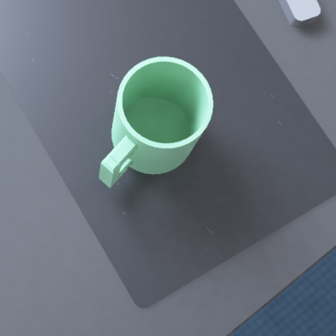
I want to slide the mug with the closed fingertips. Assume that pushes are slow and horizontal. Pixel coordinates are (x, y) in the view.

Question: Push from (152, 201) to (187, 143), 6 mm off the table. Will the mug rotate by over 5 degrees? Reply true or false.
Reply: true
